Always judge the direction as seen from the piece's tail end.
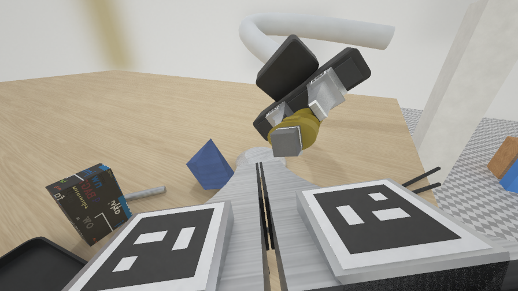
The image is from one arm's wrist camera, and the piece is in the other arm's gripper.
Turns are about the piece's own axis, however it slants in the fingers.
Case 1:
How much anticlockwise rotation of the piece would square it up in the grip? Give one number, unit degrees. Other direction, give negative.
-26

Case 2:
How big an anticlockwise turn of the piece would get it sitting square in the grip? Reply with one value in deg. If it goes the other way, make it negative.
-26
